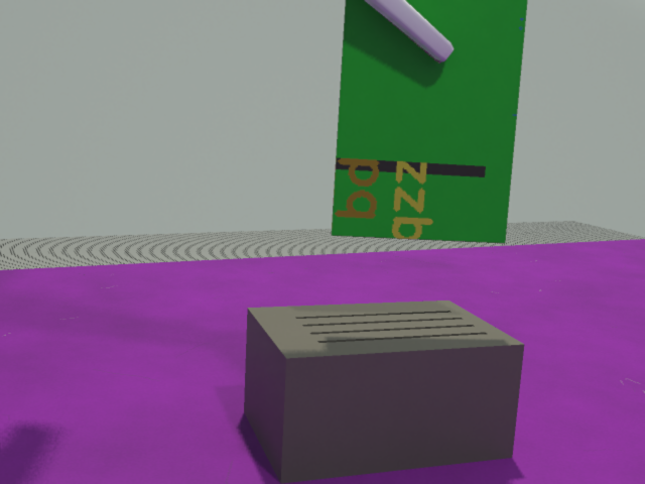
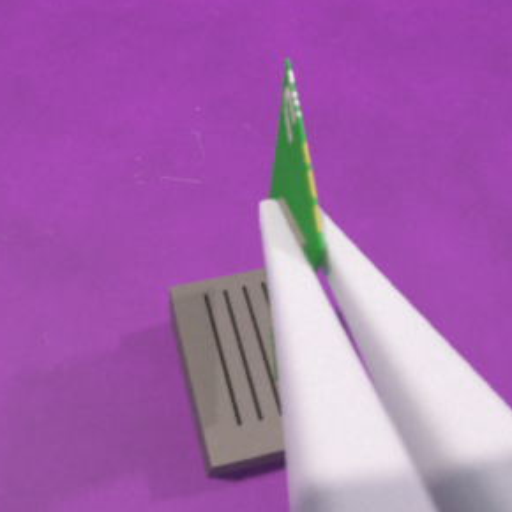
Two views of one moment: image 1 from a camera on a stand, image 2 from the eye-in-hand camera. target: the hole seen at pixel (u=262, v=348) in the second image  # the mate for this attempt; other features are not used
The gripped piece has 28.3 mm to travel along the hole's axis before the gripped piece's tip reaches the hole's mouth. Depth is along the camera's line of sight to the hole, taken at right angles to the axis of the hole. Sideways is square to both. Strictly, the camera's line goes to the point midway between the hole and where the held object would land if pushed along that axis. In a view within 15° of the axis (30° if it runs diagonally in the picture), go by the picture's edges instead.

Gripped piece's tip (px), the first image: (419, 239)
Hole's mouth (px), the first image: (395, 329)
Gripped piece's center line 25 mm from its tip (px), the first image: (425, 157)
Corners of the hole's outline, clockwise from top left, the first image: (311, 332), (470, 324), (473, 326), (313, 334)
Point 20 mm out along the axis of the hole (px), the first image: (399, 266)
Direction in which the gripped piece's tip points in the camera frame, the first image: [-0.06, 0.99, 0.14]
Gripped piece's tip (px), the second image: (270, 305)
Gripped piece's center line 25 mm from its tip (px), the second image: (277, 272)
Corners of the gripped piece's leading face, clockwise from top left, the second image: (262, 242), (265, 242), (277, 376), (274, 377)
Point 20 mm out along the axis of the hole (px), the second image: (270, 329)
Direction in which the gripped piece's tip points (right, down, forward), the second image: [0.05, 0.61, 0.79]
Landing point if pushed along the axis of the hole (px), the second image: (259, 334)
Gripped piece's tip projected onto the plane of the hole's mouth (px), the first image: (412, 328)
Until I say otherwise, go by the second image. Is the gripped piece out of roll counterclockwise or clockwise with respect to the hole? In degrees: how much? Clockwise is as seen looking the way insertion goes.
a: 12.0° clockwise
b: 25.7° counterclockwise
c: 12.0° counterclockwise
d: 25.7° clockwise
a
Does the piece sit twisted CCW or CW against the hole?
It sits twisted 12.0° CW.
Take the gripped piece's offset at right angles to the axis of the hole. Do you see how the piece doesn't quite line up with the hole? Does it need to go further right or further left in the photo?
It needs to go further right.
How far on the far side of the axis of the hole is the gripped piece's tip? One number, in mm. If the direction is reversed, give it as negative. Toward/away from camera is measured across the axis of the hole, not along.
+5
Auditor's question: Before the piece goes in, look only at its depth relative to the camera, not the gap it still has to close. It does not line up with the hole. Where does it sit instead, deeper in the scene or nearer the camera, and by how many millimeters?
Deeper in the scene, 5 mm
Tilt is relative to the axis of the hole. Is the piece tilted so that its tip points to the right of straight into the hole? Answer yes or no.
yes
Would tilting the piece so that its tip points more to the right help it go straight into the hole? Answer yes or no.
no
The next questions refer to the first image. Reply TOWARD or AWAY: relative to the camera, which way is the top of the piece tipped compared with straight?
AWAY
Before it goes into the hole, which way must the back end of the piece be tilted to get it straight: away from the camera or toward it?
The back end must be tilted 3.2° toward the camera.
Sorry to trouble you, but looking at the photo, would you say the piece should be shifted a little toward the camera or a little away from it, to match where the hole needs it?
toward
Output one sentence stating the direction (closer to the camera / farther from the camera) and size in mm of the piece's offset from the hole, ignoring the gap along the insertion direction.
The piece is 2 mm farther from the camera.
